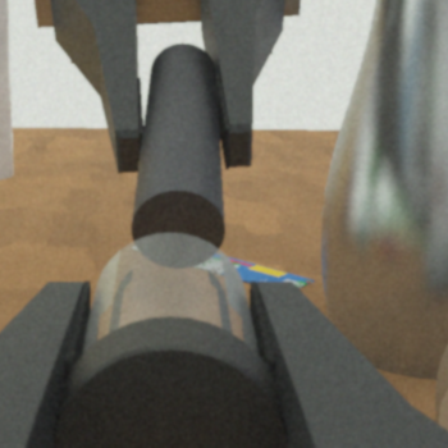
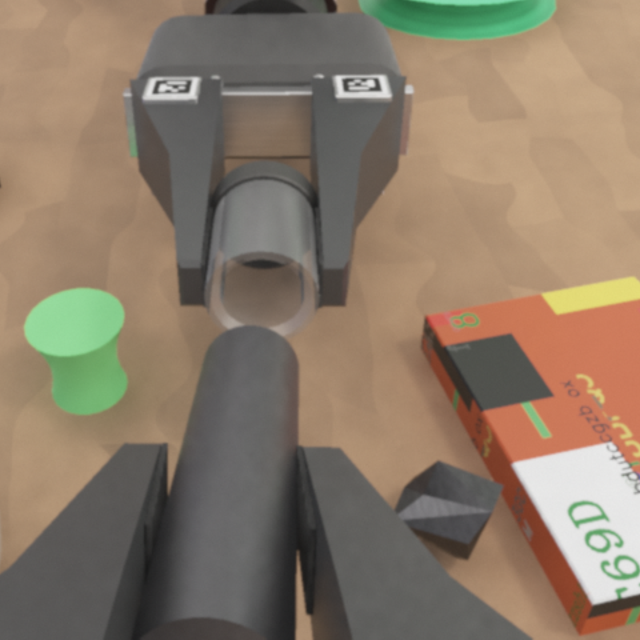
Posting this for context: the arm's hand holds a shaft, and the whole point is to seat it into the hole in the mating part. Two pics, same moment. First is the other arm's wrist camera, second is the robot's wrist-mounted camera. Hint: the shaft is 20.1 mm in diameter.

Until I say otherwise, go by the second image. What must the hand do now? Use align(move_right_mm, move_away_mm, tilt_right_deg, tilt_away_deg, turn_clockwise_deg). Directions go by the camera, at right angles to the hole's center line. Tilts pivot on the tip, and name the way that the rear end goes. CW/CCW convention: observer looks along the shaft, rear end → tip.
align(1.8, 3.2, 2, 15, 0)
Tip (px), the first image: (178, 230)
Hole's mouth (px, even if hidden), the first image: (170, 305)
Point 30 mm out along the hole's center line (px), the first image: (170, 244)
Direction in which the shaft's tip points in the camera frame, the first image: [-0.03, 0.43, -0.90]
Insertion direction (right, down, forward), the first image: [0.00, 0.19, -0.98]
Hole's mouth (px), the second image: (261, 299)
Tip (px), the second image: (250, 369)
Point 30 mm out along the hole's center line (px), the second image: (259, 383)
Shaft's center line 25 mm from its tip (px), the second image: (242, 430)
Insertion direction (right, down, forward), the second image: [0.05, -0.56, 0.82]
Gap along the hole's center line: 29.3 mm
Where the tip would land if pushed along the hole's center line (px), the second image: (254, 288)
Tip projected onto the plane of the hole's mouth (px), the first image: (179, 288)
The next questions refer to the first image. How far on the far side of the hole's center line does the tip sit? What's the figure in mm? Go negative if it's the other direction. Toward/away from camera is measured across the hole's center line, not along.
-3.3
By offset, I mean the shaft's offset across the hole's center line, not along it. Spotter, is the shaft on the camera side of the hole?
Yes
